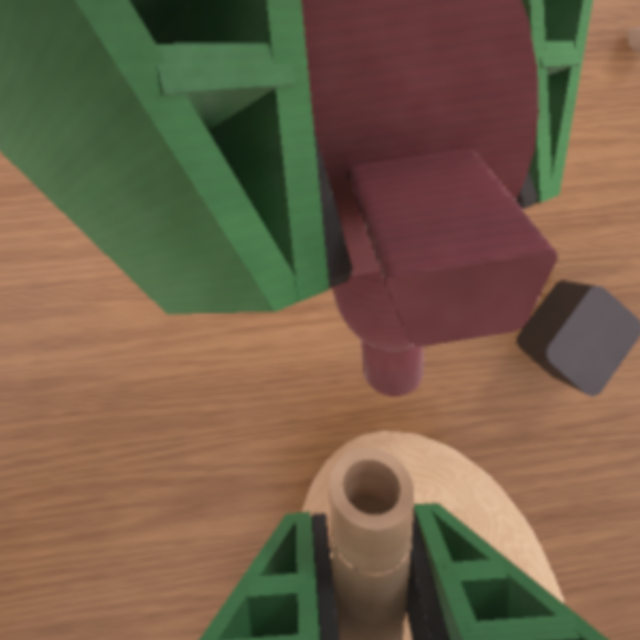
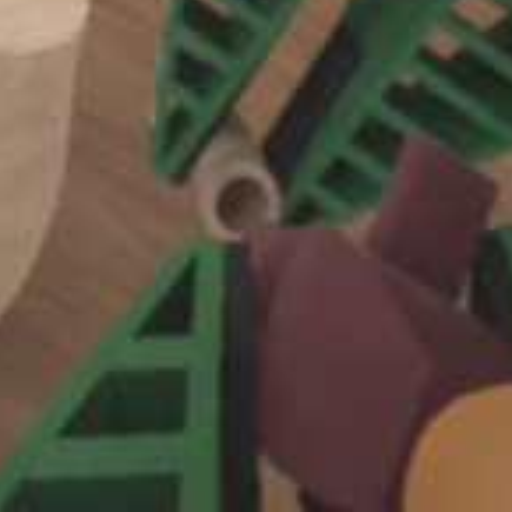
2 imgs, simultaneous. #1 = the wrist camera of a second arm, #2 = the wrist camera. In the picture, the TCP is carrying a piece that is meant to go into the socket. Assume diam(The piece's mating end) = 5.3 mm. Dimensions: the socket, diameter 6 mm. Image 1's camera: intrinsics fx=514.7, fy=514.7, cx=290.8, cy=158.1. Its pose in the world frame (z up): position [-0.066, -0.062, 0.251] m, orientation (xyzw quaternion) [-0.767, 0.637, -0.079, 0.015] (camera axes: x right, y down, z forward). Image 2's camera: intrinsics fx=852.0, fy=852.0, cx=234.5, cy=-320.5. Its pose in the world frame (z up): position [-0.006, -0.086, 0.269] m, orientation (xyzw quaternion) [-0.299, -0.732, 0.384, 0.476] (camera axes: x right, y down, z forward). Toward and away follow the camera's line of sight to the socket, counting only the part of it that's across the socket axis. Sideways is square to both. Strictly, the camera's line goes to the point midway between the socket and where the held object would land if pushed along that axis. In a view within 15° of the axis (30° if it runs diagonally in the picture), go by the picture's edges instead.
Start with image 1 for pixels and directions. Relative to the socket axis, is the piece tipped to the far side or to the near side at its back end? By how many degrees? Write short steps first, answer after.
If it were straight, the piece would be seen about 45° from end-on
It's seen about 36° from end-on
Its back end leans 45 - 36 = 9° to the near side, so its leading end points to the far side
=> near side, 9°
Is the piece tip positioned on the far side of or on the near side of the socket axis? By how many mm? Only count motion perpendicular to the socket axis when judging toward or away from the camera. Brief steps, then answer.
Image 1: leading end at [392, 371], socket at [371, 485]
Image 2: leading end at [262, 249], socket at [242, 205]
Let g be the gap along the axis, d the offset away from image 1's camera, and s the offset to the right in image 1
s ≈ 1.6 mm
In image 1 it looks 8.9 mm out along the axis: 0.57 g + 0.82 d - 0.02 s = 8.9
In image 2 it looks 0.4 mm across the axis (right is positive): -0.93 d - 0.36 s = 0.4
Solving: g = 17.2 mm, d = -1.0 mm
=> near side, 1.0 mm
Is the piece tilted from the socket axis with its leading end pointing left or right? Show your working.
Leading end at [392, 371]
30 mm back along its center line: [381, 48]
If it were straight, that would be at [407, 29]
The difference has a component of 26.0 px left
At about 16.23 px/mm, that's 26.0 / 16.23 = 1.6 mm
Its back end leans asin(1.6 / 30) = 3° that way, so its leading end points right
=> right
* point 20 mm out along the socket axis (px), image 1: [375, 336]
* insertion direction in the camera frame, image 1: [0.04, 0.92, 0.39]
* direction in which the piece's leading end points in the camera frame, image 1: [0.12, 0.85, 0.51]
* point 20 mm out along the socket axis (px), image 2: [271, 286]
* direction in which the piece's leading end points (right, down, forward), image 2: [-0.27, 0.29, 0.92]
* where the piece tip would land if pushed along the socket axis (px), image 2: [238, 187]
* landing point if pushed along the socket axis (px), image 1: [387, 497]
